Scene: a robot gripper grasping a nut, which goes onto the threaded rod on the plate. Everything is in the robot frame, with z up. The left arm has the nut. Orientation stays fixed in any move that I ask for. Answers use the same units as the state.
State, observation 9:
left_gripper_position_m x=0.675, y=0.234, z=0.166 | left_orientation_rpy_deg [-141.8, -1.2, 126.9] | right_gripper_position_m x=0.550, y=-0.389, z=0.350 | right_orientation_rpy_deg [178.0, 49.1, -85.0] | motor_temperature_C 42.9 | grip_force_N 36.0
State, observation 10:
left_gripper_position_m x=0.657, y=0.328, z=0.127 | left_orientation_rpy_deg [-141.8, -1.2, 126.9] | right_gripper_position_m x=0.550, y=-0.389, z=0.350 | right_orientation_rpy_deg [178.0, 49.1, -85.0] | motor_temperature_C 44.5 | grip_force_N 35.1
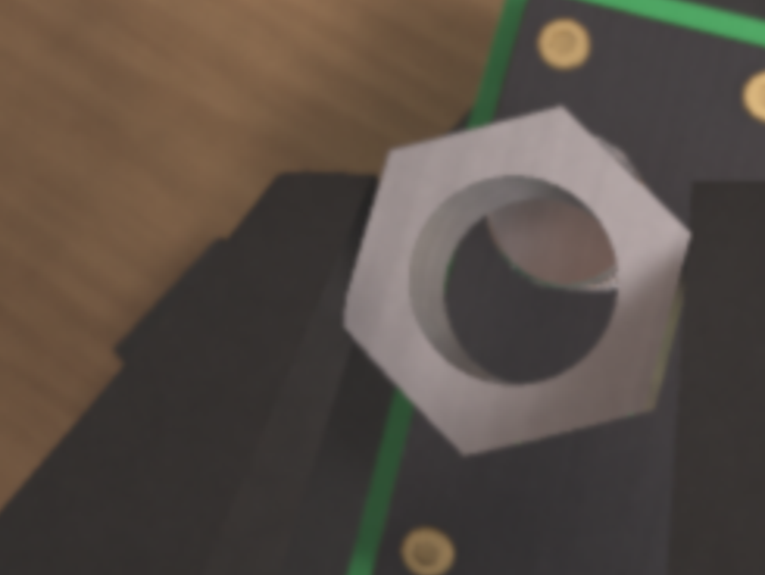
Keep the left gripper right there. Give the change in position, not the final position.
x=0.000, y=0.000, z=0.000
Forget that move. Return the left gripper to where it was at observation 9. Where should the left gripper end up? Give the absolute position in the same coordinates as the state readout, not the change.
x=0.675, y=0.234, z=0.166
